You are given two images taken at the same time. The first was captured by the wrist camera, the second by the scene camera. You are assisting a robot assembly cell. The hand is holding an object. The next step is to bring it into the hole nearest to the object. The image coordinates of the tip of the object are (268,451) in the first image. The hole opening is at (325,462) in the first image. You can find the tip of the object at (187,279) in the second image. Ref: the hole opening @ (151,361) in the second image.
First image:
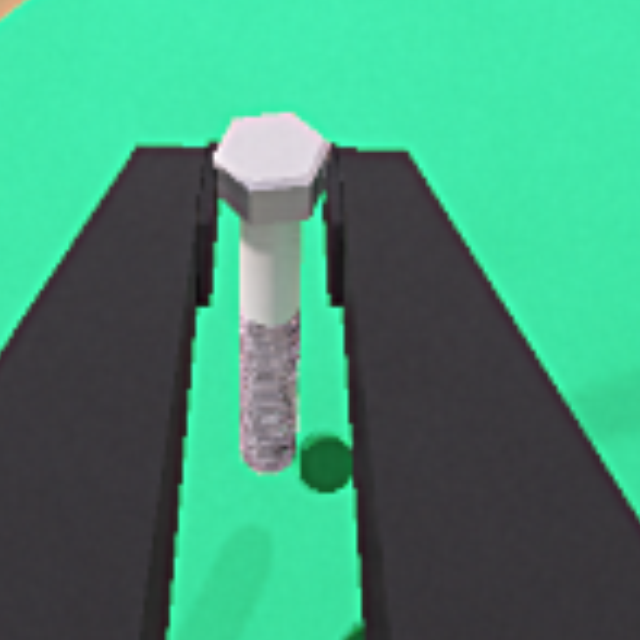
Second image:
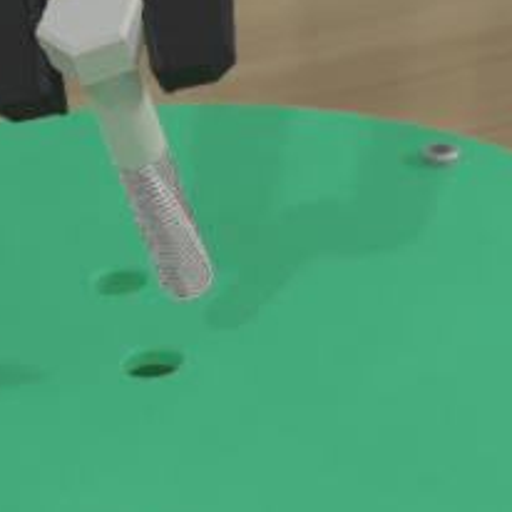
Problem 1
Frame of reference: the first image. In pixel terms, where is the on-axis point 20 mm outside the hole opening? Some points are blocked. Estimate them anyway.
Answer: (298,417)
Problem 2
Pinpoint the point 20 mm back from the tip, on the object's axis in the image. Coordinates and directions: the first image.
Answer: (269,324)
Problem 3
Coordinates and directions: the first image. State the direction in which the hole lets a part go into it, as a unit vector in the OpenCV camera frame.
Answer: [0.16, 0.49, 0.86]
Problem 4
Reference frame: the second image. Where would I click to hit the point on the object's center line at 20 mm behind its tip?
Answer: (144,166)
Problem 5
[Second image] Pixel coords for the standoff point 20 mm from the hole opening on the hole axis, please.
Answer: (137,202)
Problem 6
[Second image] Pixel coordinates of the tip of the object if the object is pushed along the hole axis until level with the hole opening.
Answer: (193,354)
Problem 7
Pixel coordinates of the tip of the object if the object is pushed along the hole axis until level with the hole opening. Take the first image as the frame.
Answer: (282,472)
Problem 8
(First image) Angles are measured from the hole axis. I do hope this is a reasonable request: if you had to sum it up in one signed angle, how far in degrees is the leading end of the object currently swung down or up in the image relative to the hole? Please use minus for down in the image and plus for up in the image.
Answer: -24°
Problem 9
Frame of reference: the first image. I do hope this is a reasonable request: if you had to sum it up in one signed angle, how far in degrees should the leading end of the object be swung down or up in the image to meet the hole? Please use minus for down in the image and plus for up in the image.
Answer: +24°
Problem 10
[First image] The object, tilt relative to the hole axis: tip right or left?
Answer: left
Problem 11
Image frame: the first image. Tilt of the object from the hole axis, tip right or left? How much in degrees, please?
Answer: 9° left
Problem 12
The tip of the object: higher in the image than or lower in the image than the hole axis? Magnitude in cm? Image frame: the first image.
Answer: 0.1 cm lower
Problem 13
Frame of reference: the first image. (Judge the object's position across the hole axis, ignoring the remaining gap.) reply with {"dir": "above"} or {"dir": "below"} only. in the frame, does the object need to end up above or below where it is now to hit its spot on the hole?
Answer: {"dir": "above"}
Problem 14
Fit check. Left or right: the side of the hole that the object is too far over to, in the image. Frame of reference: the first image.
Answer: Left
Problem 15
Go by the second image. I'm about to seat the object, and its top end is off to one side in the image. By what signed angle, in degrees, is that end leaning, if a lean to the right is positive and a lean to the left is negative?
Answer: -10°
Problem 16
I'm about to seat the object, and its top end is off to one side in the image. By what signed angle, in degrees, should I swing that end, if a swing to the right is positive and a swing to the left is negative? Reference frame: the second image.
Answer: 10°
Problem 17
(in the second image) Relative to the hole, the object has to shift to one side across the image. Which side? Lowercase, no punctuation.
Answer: left
